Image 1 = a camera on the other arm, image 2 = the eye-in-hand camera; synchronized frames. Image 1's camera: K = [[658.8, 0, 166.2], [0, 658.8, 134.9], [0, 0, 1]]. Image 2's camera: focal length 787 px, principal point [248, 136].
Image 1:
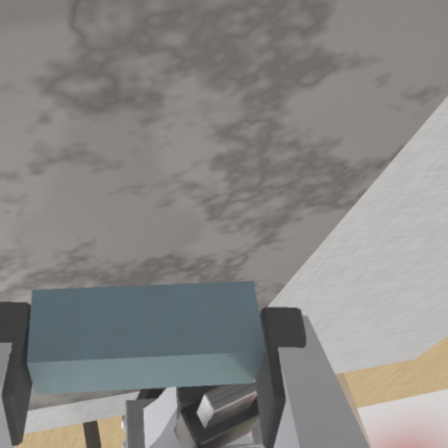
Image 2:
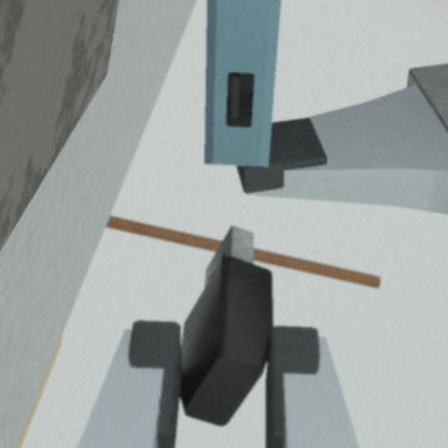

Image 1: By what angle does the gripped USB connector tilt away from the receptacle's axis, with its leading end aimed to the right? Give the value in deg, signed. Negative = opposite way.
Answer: +4

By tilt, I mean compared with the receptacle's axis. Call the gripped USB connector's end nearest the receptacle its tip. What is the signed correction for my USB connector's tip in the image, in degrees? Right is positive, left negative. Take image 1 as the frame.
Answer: -4°

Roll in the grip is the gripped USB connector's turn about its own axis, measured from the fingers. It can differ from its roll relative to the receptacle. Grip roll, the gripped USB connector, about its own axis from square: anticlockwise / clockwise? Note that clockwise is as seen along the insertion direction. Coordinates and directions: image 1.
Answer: Clockwise

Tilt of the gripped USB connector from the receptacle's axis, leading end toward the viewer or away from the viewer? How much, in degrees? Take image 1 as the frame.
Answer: Away, 1°

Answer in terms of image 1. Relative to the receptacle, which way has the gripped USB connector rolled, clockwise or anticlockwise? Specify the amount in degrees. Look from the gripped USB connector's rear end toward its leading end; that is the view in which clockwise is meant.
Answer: Clockwise, 22°

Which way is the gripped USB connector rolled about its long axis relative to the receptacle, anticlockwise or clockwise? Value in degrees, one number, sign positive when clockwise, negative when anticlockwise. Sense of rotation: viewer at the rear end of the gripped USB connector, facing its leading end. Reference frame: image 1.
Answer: +22

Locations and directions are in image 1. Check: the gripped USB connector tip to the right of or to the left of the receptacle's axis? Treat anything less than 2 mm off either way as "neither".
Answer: Right

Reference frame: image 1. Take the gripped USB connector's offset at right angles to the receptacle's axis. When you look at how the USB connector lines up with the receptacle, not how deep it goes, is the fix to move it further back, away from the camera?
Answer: No

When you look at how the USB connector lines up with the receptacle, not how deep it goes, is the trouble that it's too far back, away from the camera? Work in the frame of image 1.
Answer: Yes

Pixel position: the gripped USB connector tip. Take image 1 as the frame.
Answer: [232, 391]

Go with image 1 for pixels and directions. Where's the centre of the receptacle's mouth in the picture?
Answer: [157, 357]

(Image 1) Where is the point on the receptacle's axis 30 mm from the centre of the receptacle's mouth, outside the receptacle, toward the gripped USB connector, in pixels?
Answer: [152, 410]

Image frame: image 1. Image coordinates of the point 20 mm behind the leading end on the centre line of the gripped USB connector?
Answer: [217, 421]

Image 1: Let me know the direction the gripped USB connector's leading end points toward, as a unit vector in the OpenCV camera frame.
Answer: [0.11, -0.65, -0.75]

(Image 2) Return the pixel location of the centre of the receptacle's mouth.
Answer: [239, 100]

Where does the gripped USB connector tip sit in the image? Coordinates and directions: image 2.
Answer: [229, 250]

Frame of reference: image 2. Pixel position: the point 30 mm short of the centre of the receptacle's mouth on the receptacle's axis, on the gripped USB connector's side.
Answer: [236, 204]

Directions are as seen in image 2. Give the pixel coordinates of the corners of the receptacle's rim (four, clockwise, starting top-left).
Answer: [227, 71], [254, 73], [251, 127], [225, 126]

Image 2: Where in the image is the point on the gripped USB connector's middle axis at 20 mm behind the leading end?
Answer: [225, 333]

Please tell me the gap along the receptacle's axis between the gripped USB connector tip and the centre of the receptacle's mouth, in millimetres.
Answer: 22.9 mm

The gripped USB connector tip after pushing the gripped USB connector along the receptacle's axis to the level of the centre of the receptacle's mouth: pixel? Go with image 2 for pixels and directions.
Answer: [232, 171]

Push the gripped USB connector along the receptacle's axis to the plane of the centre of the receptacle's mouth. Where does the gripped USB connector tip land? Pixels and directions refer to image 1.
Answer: [246, 349]

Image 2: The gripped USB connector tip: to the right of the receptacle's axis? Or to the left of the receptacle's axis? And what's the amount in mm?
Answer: Left, 0.8 mm

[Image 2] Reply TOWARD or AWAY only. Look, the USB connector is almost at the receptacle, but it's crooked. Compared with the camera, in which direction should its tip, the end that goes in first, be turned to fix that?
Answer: TOWARD

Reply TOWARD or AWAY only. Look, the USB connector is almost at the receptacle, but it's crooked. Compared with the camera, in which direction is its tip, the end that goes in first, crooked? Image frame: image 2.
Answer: AWAY
